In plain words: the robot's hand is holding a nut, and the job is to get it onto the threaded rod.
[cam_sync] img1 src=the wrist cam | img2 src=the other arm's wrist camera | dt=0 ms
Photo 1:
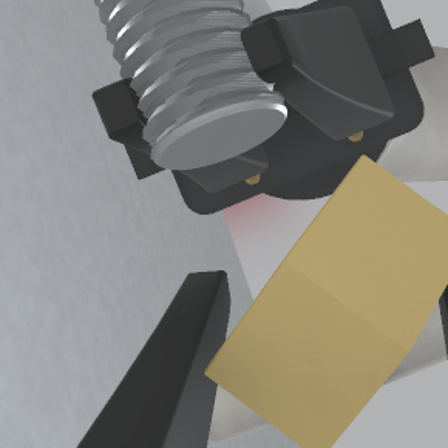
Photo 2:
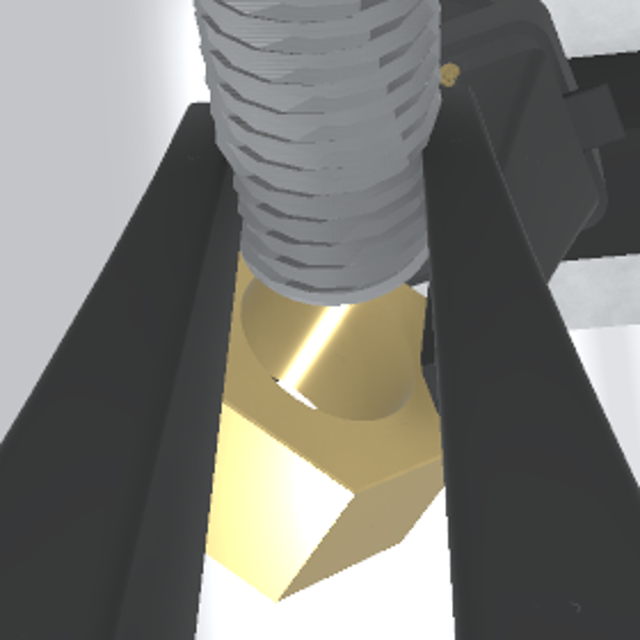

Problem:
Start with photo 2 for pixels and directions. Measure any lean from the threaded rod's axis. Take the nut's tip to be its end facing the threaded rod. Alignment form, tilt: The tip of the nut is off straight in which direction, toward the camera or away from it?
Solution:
The tip is off straight by 10° away from the camera.
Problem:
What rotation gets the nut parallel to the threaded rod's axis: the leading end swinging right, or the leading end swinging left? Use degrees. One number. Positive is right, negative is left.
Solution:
-31
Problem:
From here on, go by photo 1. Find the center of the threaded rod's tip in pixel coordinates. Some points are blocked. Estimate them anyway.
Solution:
[223, 140]
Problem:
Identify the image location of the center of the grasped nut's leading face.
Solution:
[286, 260]
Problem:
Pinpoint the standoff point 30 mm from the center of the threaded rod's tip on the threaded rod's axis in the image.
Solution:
[291, 312]
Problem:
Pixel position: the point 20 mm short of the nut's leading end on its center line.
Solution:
[389, 337]
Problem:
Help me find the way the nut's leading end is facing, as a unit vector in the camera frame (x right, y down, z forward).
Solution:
[-0.81, -0.59, 0.05]
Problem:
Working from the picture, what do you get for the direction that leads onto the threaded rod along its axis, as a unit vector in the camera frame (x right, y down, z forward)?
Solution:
[-0.39, -0.88, 0.27]
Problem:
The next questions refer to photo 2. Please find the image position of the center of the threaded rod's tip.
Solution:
[337, 223]
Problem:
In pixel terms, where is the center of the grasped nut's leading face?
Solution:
[329, 338]
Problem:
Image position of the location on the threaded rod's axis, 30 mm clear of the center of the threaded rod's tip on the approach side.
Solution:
[350, 371]
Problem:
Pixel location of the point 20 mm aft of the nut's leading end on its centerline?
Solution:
[261, 441]
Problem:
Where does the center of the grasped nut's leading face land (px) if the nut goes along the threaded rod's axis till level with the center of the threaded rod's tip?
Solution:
[317, 225]
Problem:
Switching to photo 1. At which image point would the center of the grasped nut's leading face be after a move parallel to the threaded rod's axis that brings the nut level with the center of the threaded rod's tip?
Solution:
[236, 134]
